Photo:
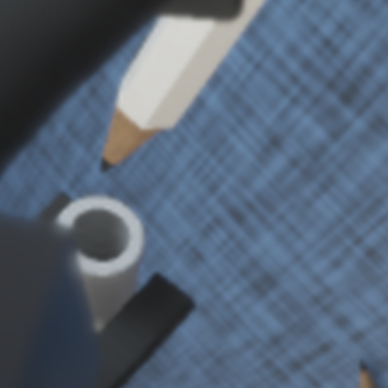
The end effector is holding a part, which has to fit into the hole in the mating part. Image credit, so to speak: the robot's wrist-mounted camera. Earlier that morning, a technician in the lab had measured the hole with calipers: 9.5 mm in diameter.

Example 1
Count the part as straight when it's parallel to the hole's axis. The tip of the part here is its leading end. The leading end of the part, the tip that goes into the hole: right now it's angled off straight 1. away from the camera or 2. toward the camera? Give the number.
2
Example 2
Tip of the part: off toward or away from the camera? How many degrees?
Toward, 5.1°
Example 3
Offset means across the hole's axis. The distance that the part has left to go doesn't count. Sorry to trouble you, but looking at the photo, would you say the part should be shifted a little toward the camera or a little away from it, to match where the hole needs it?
away
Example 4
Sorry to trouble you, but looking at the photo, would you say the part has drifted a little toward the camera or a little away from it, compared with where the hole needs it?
toward
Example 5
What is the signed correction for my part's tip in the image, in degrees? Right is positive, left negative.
15.4°
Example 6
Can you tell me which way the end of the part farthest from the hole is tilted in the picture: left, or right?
Right
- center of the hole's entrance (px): (99, 234)
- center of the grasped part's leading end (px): (101, 170)
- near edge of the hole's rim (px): (98, 261)
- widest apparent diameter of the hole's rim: 62 px
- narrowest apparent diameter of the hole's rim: 53 px
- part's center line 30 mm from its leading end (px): (189, 41)
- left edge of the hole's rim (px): (69, 230)
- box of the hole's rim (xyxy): [69, 208, 130, 261]
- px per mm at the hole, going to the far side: 5.6
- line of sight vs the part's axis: 34.4°
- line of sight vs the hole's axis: 21.9°
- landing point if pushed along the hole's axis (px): (96, 246)
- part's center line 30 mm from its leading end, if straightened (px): (112, 45)
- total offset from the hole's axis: 2.1 mm
